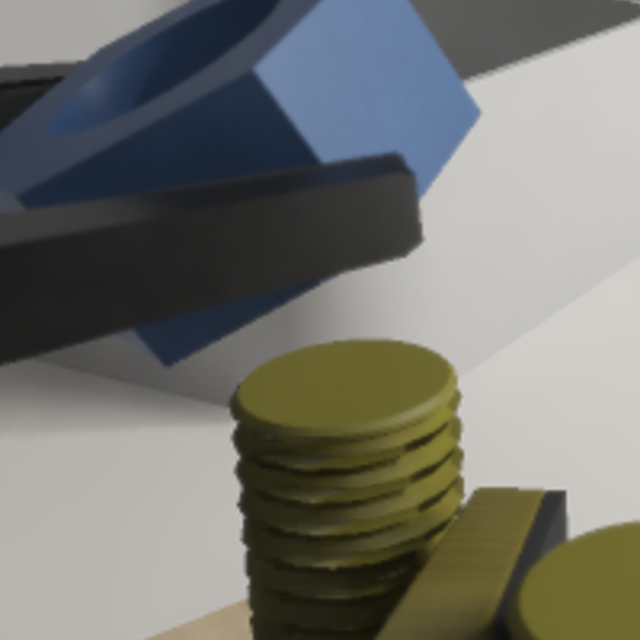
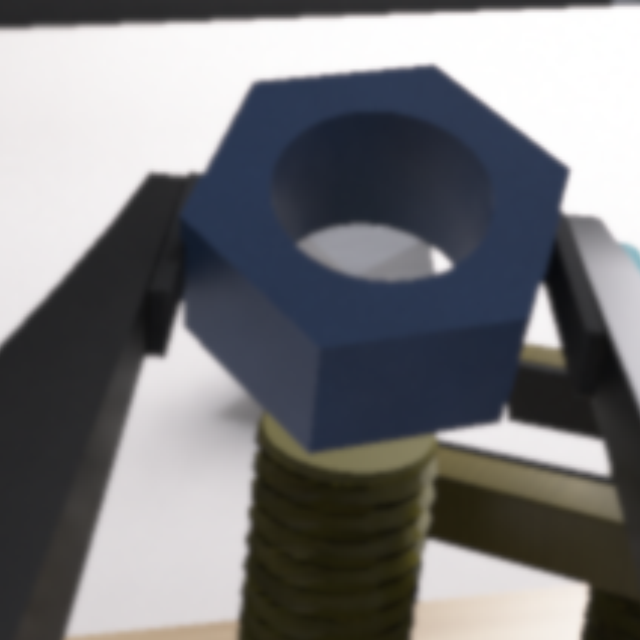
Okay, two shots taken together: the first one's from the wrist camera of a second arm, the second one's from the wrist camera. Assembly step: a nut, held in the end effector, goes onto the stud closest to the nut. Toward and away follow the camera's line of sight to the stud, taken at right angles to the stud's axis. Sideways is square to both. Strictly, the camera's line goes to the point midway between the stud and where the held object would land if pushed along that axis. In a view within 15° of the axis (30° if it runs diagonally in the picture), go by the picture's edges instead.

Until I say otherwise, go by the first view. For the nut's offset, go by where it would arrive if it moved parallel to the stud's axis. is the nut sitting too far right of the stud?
no
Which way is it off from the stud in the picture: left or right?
Left
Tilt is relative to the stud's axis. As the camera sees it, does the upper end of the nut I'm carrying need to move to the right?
Yes
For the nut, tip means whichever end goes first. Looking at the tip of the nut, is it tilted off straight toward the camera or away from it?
Away
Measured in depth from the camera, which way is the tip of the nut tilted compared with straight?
Away from the camera
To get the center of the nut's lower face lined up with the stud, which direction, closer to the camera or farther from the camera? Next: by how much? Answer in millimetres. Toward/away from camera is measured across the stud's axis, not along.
Farther, 1 mm
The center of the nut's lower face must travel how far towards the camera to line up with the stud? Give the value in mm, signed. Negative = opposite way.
-1
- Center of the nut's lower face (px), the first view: (291, 218)
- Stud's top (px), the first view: (346, 380)
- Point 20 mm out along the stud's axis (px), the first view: (334, 205)
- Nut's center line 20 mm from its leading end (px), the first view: (169, 60)
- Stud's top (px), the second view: (348, 427)
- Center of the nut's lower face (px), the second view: (367, 303)
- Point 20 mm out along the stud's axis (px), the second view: (365, 283)
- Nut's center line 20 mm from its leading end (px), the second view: (382, 193)
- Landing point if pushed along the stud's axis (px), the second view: (350, 444)
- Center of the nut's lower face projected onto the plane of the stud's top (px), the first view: (304, 388)
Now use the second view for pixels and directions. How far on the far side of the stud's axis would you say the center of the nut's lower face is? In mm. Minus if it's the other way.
-4
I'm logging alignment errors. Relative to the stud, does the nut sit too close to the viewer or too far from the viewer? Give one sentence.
It sits too close to the viewer.
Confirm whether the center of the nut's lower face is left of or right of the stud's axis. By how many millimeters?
Right, 1 mm
